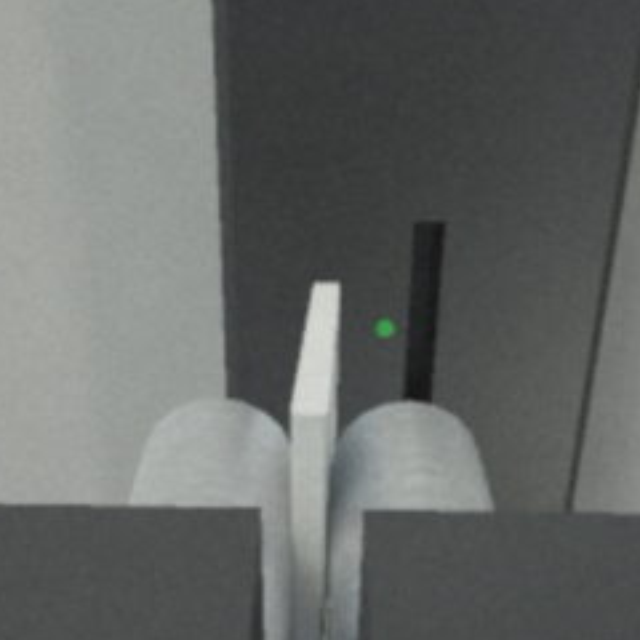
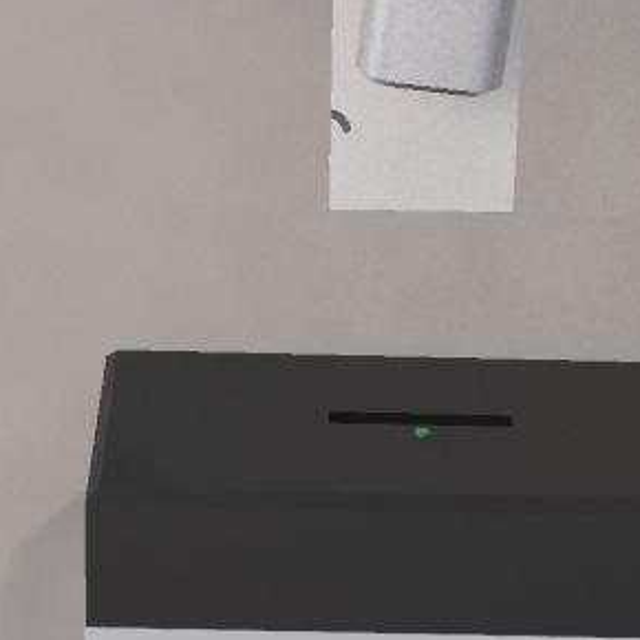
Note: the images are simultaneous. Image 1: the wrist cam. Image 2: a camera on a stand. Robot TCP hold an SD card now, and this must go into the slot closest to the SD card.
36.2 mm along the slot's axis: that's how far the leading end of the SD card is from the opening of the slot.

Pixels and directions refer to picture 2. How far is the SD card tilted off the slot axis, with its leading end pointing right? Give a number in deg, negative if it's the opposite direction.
0
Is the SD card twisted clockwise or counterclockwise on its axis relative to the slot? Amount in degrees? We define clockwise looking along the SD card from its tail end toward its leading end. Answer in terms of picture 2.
0°
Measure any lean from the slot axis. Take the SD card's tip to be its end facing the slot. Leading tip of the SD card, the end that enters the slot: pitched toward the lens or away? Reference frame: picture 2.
Away
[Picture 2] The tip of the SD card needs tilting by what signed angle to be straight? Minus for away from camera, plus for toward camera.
+2°
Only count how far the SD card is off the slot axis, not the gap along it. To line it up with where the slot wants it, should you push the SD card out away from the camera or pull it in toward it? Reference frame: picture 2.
Push out
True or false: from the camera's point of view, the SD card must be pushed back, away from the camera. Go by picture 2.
True
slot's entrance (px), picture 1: (422, 328)
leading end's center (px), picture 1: (324, 416)
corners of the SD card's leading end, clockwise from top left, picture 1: (314, 283), (339, 283), (333, 532), (311, 531)
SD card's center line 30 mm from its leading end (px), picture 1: (309, 575)
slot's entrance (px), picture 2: (420, 419)
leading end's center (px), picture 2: (421, 208)
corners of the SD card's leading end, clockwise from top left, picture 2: (329, 204), (511, 207), (512, 213), (329, 210)
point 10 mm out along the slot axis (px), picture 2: (423, 353)
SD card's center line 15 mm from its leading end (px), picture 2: (424, 101)
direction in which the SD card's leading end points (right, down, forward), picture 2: [-0.03, 0.87, 0.50]
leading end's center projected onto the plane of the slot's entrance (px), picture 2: (410, 457)
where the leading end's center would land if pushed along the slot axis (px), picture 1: (323, 312)
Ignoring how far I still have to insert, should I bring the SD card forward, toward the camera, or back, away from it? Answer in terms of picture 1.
I should bring it back.
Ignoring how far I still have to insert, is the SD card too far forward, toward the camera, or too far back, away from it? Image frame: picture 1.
It's too far forward.
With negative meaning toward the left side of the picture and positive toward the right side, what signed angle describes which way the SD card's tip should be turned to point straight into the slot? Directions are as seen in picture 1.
-2°
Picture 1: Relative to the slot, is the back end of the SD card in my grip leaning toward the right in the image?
No
